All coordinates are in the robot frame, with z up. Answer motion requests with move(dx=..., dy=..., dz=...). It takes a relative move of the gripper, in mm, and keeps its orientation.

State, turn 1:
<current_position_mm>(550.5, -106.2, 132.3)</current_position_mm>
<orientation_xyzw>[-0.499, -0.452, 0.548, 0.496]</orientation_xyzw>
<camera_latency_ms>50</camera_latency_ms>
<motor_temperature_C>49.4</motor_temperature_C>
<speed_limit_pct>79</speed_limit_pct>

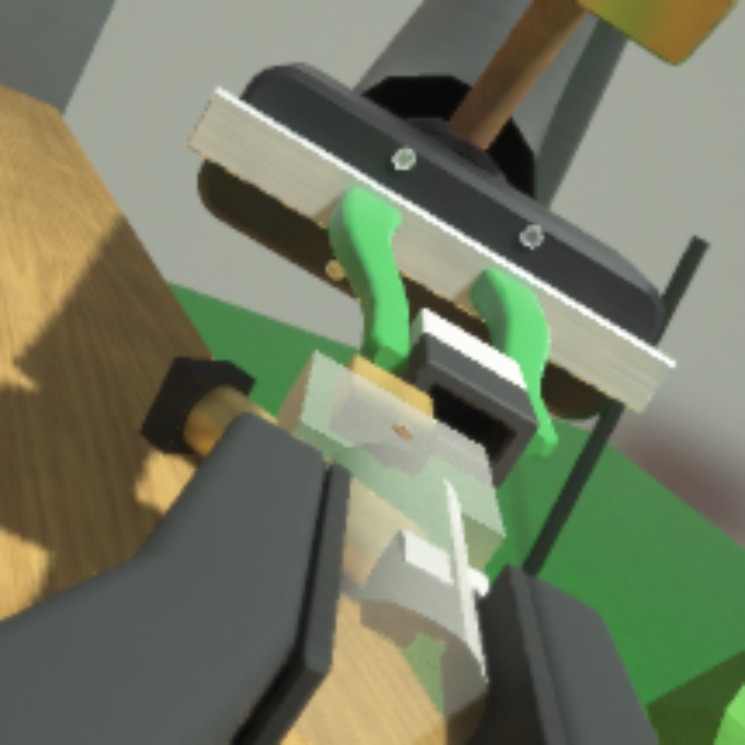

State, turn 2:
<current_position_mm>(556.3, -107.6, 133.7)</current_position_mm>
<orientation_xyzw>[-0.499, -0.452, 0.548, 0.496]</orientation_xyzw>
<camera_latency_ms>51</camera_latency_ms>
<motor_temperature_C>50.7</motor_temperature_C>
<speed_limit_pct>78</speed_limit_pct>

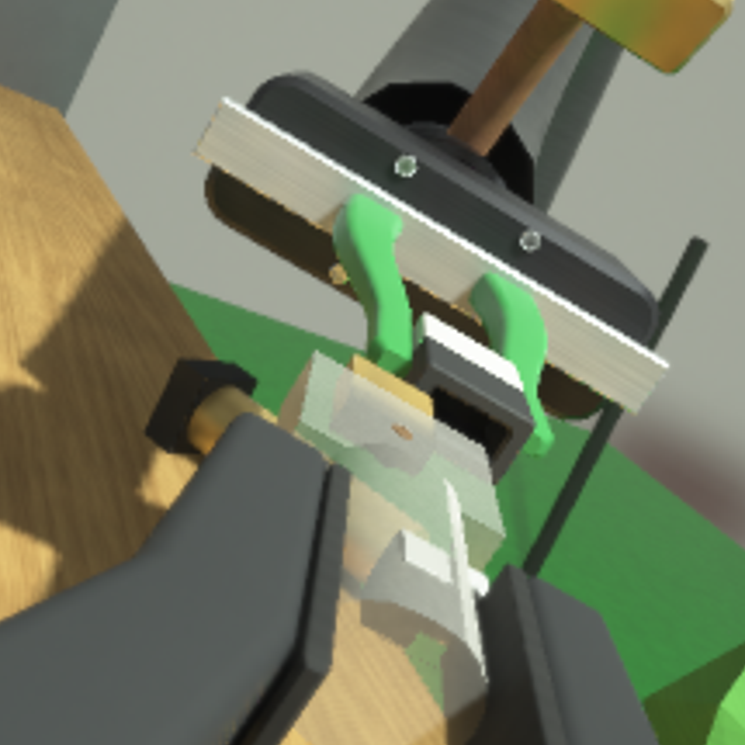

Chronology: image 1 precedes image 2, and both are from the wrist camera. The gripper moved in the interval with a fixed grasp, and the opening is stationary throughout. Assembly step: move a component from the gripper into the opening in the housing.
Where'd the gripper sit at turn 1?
(550.5, -106.2, 132.3)
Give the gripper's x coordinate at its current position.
556.3
